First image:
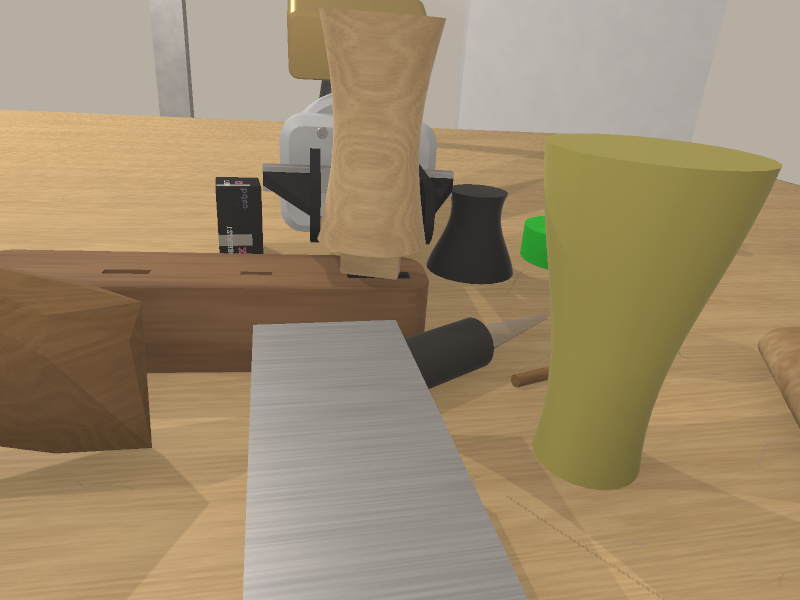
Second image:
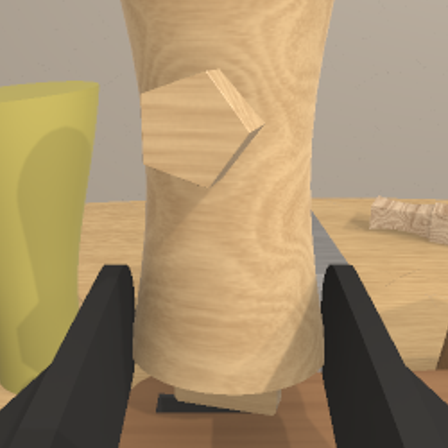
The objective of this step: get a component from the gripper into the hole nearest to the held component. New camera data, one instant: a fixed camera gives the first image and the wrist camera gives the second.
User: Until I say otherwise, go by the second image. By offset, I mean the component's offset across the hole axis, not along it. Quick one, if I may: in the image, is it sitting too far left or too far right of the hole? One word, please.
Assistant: right
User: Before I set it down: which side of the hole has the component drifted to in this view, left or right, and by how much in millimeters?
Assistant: Right, 3.1 millimeters
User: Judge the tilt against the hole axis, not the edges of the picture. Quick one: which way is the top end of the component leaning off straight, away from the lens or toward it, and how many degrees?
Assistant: Away from the lens, 1.7°
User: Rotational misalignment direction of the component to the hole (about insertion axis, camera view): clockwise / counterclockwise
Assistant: clockwise
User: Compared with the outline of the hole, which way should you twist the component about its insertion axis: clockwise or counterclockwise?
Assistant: Twist it counterclockwise.
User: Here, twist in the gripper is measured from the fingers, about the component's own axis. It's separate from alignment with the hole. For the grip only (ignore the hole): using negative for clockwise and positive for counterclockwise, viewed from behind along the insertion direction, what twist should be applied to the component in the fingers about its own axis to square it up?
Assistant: 15.2°
